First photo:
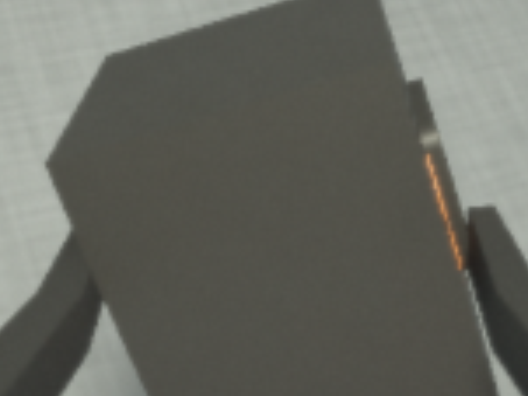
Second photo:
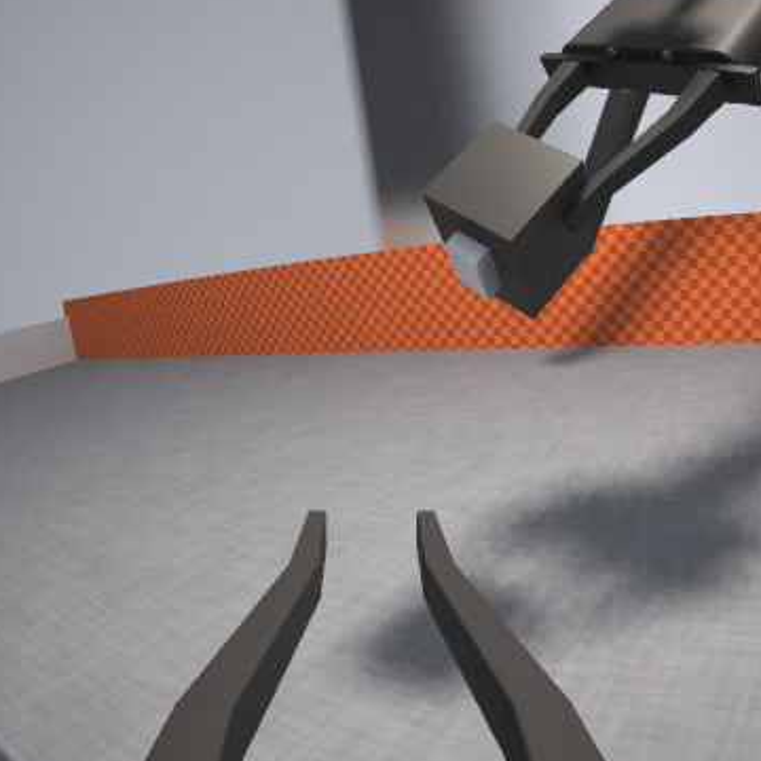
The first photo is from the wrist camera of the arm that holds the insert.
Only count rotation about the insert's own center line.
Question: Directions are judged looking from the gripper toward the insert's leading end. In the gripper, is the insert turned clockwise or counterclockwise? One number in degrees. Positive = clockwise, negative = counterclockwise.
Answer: -18

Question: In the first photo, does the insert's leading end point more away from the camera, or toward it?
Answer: away

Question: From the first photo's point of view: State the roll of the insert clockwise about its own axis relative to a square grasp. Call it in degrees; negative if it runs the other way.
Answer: -18
